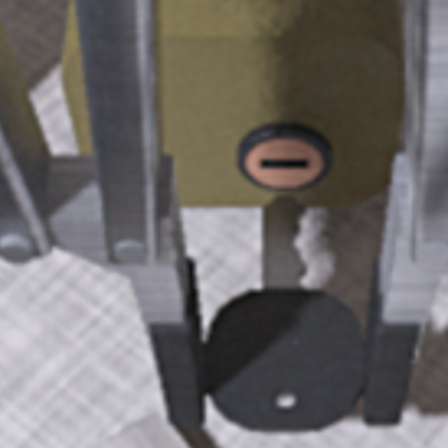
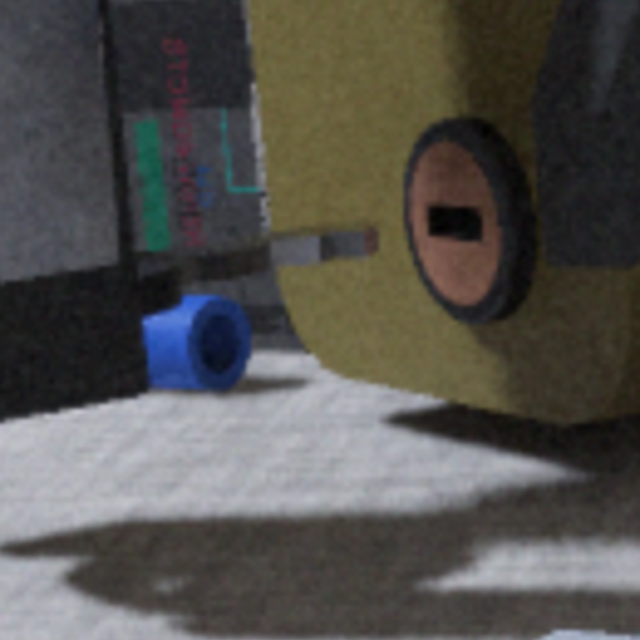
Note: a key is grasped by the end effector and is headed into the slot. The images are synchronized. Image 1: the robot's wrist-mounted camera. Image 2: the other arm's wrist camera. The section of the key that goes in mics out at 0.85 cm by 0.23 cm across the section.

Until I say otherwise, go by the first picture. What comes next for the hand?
It's lined up and straight, so guide it straight in.
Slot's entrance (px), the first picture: (284, 163)
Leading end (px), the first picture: (284, 198)
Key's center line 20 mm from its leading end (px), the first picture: (284, 287)
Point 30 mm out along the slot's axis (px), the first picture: (284, 294)
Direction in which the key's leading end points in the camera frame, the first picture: [0.00, -0.88, 0.47]
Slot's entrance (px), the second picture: (454, 222)
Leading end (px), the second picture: (370, 236)
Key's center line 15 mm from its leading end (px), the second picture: (217, 261)
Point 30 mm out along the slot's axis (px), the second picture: (147, 273)
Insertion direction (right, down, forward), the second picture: [0.91, -0.13, 0.39]
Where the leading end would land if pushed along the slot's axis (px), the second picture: (454, 222)
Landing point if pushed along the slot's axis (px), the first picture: (284, 163)
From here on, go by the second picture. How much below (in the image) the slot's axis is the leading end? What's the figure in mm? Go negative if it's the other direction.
0.0
